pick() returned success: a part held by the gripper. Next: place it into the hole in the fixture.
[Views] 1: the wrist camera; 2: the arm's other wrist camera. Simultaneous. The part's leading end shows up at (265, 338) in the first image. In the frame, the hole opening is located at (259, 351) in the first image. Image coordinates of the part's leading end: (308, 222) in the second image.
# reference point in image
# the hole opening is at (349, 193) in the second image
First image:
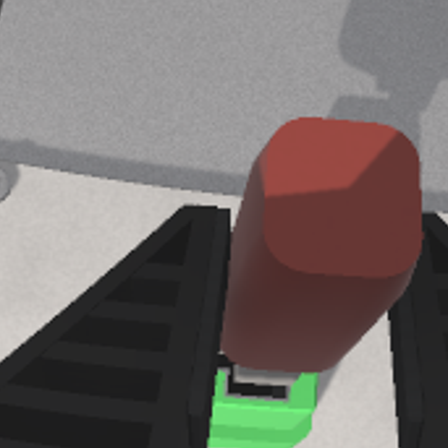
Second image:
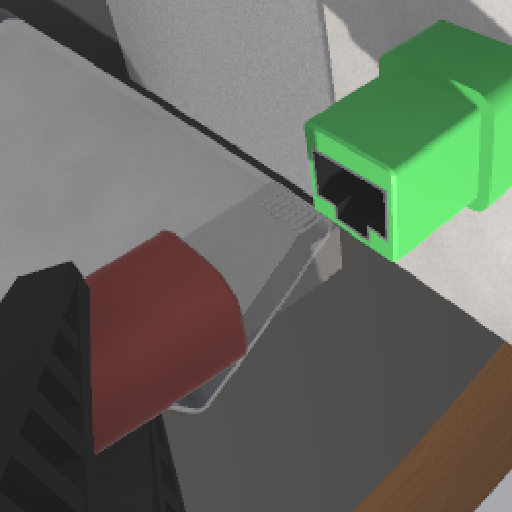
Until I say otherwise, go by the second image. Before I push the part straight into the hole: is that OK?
Yes. It's lined up and straight, so slide it straight in.
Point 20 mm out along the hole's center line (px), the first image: (282, 311)
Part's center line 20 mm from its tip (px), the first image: (290, 293)
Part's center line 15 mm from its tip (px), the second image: (206, 290)
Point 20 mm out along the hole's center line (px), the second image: (219, 281)
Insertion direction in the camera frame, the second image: [0.84, -0.49, 0.25]
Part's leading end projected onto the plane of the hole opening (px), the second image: (349, 194)
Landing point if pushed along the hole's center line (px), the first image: (258, 350)

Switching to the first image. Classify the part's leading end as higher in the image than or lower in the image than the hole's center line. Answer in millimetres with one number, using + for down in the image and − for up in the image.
0
